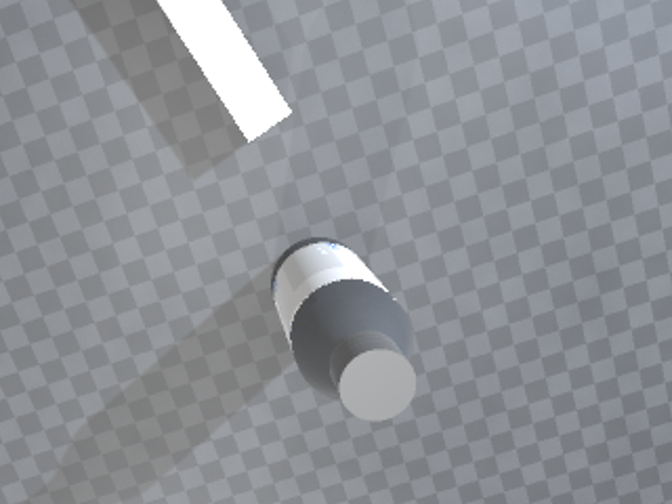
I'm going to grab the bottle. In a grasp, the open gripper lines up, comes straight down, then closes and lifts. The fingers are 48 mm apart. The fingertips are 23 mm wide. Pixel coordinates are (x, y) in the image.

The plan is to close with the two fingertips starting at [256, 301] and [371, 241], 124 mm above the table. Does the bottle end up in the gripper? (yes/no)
no
